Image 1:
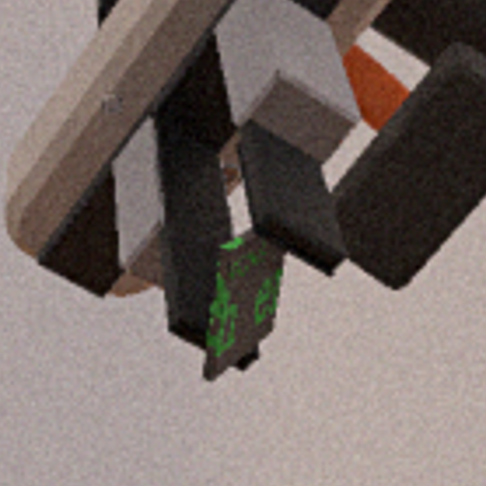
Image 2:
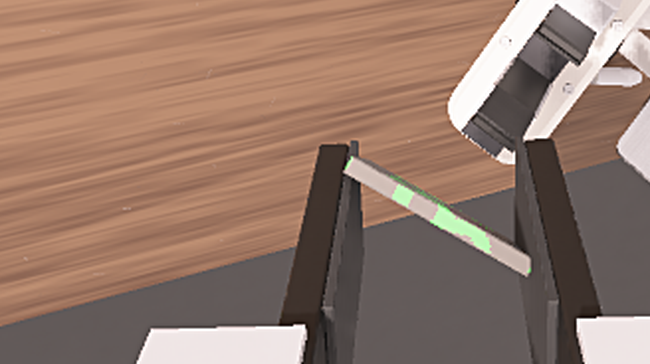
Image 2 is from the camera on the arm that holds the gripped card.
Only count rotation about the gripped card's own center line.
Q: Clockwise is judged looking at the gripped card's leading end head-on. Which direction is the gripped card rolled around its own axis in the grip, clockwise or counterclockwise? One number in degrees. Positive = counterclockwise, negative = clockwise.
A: 30
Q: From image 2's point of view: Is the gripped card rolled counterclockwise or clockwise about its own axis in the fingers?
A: clockwise
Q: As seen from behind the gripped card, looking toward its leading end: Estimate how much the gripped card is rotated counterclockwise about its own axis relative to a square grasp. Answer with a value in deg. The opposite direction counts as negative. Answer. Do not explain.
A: -30
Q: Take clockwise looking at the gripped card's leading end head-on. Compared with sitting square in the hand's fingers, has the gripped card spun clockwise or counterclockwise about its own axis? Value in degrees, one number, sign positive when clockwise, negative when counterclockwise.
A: -30
